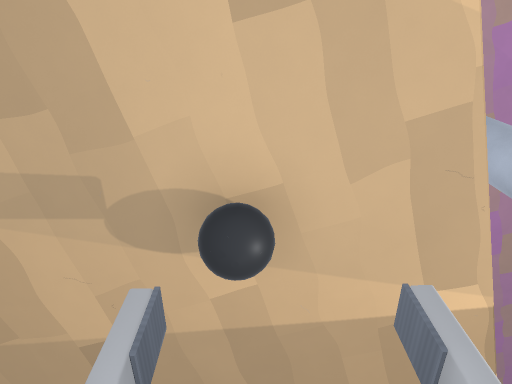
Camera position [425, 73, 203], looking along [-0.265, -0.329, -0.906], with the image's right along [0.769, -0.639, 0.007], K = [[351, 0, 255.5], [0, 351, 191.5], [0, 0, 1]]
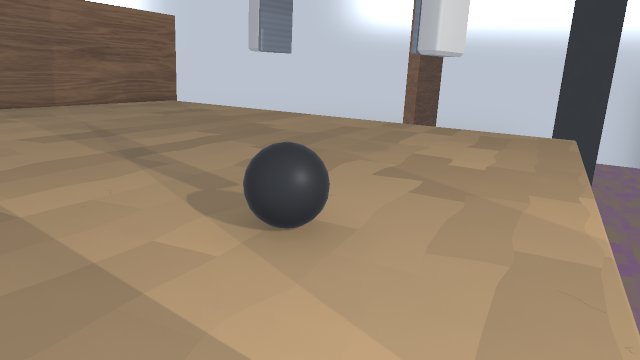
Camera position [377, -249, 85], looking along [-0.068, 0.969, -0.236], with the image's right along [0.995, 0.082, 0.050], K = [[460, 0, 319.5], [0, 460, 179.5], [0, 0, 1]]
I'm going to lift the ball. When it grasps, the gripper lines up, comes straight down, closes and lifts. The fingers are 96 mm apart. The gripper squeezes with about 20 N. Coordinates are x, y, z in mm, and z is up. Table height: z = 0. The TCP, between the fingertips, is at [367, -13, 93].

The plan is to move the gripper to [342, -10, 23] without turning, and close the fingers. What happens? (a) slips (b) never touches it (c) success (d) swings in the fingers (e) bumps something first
c

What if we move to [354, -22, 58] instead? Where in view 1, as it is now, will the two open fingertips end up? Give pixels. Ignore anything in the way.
[173, 280] and [358, 278]

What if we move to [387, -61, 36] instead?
[268, 268] and [432, 266]

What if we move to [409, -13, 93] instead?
[241, 252] and [494, 249]

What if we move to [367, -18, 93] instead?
[171, 313] and [402, 311]

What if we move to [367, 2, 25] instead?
[171, 205] and [339, 203]

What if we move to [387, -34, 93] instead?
[233, 313] and [464, 310]

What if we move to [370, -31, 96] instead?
[196, 334] and [427, 331]
